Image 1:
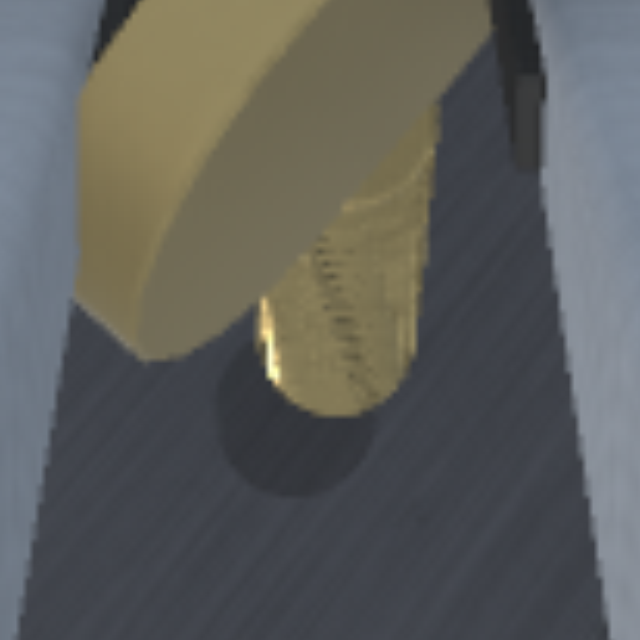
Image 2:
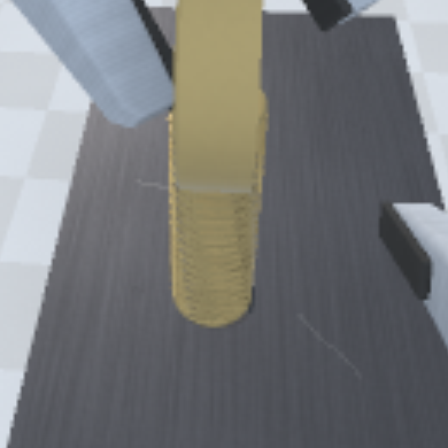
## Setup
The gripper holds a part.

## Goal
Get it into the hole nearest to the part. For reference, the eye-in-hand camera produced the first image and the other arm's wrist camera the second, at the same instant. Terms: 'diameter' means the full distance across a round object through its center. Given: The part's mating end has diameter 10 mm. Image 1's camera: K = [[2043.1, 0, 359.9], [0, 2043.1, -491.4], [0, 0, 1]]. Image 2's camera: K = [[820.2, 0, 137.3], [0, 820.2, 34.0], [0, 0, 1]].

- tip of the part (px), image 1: (337, 338)
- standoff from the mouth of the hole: 5 mm
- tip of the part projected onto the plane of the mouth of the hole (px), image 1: (339, 363)
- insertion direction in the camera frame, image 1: [0.02, 0.62, 0.78]
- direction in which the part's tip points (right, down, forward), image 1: [-0.02, 0.66, 0.75]
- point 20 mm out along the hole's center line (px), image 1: (278, 312)
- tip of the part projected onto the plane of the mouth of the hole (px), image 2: (210, 320)

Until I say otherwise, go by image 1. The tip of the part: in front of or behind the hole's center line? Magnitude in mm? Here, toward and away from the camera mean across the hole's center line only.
behind, 2 mm

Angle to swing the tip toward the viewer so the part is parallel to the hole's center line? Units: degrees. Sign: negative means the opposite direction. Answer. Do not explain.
-2

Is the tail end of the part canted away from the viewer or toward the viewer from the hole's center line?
away
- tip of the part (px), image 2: (211, 292)
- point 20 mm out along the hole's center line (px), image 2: (219, 185)
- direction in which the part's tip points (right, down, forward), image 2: [0.04, 0.78, 0.62]
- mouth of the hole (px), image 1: (295, 408)
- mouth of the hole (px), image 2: (214, 294)

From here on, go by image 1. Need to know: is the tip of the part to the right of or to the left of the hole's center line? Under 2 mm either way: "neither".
right

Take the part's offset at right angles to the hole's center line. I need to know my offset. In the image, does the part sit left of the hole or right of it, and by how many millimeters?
Right of it, 3 mm

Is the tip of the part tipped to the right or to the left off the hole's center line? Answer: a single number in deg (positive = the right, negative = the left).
-3

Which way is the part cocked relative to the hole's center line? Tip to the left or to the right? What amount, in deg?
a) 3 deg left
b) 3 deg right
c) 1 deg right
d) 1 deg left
a
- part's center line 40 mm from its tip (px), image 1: (345, 49)
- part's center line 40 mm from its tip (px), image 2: (219, 40)

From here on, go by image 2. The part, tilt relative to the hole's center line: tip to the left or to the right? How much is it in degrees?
0 deg

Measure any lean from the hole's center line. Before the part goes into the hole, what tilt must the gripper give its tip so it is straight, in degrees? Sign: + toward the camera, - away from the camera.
+4°

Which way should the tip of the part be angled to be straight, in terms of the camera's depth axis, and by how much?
Toward the camera, 4°
